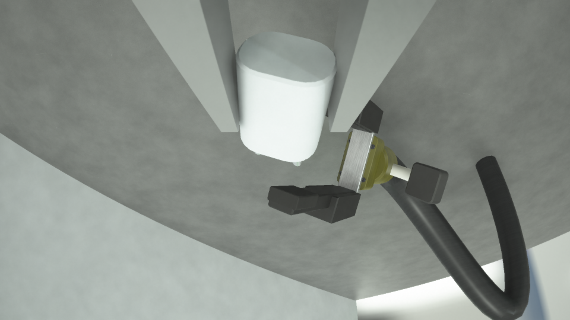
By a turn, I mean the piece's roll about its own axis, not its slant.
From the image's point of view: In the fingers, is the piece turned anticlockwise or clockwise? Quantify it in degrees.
17° clockwise
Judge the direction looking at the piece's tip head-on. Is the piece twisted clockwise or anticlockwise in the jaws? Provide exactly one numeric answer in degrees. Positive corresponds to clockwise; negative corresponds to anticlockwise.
-17
